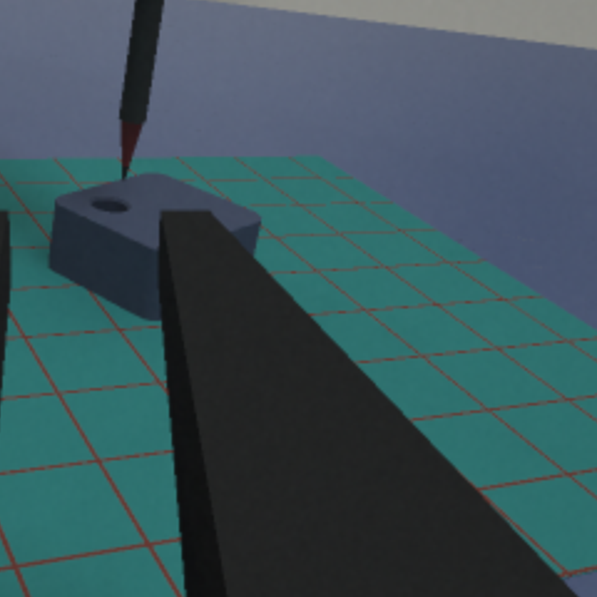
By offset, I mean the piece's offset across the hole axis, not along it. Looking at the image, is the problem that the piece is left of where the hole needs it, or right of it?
It's right of it.

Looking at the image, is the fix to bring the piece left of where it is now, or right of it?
The fix is to bring it left.

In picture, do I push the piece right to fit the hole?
No

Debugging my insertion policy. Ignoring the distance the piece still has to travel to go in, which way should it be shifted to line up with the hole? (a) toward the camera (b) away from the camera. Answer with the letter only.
b

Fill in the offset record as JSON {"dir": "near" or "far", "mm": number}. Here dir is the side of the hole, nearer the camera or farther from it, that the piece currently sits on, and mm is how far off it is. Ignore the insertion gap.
{"dir": "near", "mm": 10.9}

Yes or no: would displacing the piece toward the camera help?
No
